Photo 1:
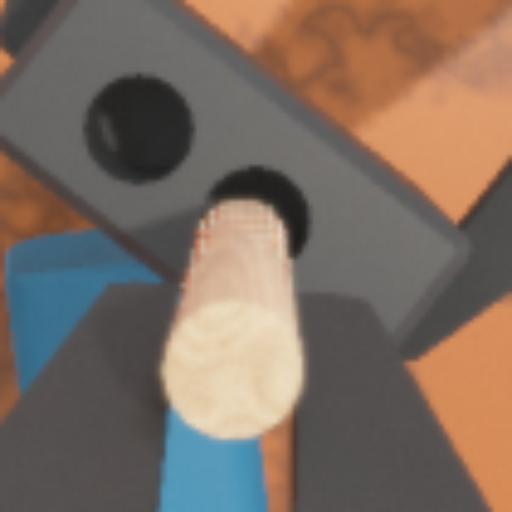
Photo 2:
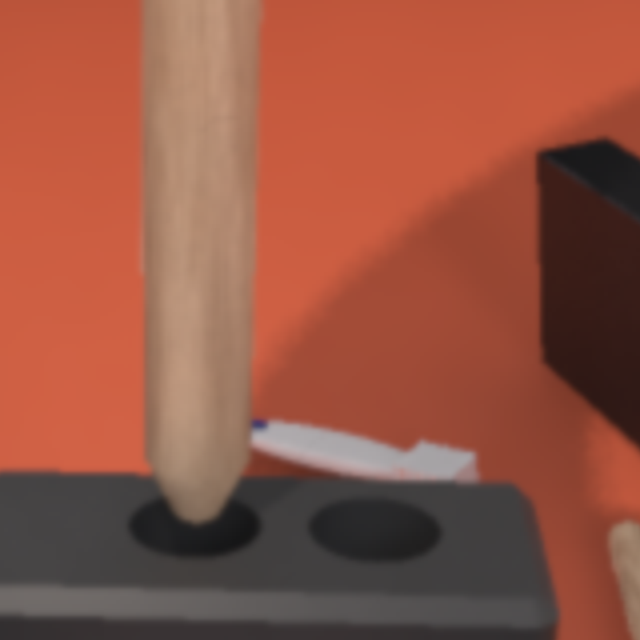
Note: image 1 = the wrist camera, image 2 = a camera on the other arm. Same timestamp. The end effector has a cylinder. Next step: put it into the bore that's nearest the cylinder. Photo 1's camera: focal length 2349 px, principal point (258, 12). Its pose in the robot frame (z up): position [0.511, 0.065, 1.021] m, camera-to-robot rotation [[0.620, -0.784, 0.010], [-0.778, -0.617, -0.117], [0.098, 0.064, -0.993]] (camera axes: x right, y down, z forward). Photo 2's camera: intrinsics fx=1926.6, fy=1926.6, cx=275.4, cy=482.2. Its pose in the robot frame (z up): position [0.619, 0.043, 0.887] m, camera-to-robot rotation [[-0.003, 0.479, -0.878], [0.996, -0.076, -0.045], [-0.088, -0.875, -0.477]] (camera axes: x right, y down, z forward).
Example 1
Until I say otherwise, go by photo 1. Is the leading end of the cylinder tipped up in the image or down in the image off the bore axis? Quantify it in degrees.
0.0 deg

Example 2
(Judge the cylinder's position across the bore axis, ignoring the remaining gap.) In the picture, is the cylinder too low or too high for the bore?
It's too low in the picture.

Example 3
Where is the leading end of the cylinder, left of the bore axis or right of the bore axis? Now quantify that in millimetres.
1.2 mm left

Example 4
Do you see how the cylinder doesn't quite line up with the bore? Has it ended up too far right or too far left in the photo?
It's ended up too far left.
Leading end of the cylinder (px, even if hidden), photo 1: (241, 238)
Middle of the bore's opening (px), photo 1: (255, 221)
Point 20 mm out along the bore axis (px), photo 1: (255, 244)
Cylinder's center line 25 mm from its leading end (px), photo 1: (239, 270)
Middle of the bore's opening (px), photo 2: (195, 524)
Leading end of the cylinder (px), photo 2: (196, 510)
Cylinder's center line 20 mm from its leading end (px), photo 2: (199, 251)
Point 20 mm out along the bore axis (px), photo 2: (197, 264)
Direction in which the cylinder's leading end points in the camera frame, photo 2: [-0.03, 0.88, 0.47]
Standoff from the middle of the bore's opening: 0.2 mm
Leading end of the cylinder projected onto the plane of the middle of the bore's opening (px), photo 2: (196, 512)
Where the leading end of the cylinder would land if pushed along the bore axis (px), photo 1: (241, 238)

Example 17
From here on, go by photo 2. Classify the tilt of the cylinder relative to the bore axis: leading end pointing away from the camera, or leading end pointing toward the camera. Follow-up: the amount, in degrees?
0.0 deg
